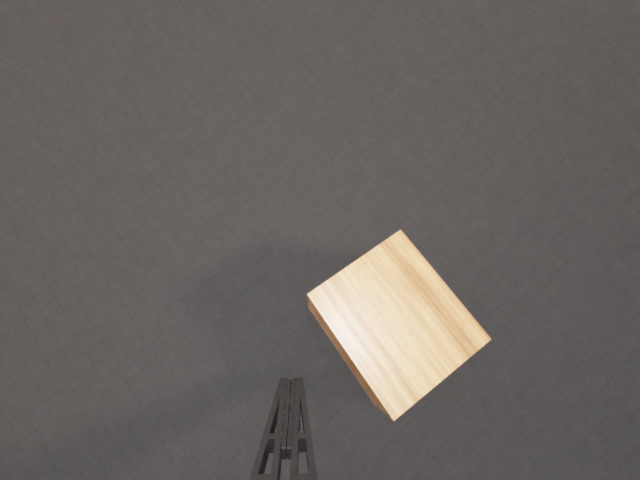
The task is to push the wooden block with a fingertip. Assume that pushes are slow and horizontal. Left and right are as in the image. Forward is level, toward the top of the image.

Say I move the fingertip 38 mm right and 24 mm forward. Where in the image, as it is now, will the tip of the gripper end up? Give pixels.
(375, 326)

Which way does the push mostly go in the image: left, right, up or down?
right

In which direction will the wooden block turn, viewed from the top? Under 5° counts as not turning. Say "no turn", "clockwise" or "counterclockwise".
no turn
